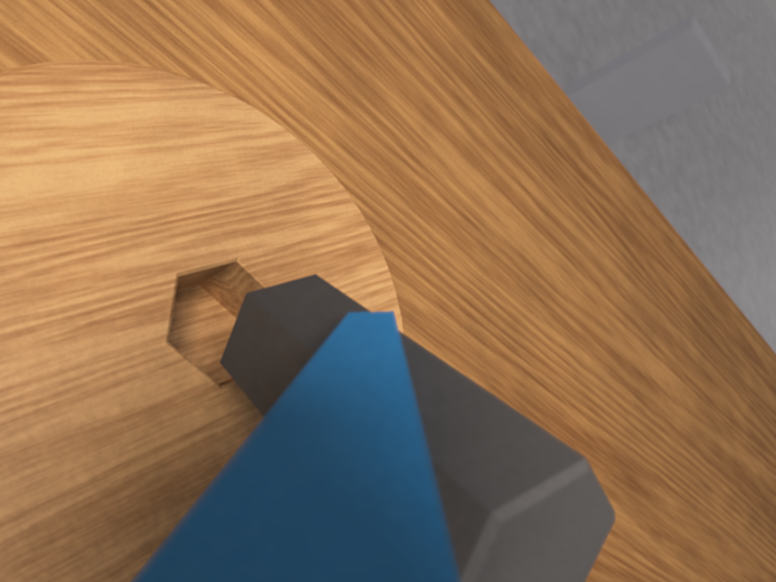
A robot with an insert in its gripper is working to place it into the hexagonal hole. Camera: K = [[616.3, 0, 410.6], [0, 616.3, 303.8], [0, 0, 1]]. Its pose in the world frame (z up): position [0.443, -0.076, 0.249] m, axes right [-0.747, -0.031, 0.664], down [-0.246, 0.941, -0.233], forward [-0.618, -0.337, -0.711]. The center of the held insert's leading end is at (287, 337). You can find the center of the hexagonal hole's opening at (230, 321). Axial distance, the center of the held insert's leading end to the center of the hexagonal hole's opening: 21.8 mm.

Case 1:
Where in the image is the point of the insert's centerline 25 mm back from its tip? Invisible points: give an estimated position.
(335, 382)
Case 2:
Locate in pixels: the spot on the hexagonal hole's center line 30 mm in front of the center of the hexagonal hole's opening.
(288, 293)
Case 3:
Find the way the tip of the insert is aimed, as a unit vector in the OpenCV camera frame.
[-0.57, -0.34, 0.75]
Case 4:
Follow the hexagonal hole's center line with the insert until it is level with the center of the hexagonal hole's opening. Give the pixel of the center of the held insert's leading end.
(245, 353)
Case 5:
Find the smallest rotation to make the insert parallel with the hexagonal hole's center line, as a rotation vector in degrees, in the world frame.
[34, 3, 0]
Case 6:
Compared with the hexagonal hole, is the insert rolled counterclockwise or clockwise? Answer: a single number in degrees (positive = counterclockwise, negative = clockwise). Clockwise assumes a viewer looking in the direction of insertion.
1
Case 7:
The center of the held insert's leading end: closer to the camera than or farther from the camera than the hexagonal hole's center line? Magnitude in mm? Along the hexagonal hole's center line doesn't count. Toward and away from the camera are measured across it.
0.2 mm farther
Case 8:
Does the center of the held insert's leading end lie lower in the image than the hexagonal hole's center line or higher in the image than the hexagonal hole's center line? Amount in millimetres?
9.7 mm lower
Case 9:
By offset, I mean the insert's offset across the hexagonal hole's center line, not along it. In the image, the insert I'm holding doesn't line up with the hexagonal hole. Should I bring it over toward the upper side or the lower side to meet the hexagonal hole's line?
upper
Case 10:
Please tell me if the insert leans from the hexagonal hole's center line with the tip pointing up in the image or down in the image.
Up
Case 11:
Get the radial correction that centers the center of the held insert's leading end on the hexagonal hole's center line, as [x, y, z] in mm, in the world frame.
[5.5, -7.9, 0.0]
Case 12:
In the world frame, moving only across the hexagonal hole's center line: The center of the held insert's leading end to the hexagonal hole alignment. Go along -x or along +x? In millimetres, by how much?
5.5 mm +x
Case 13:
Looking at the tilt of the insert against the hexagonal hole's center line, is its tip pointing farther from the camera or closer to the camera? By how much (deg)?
18 degrees farther
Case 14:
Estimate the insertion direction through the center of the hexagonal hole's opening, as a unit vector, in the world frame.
[0.00, 0.00, -1.00]
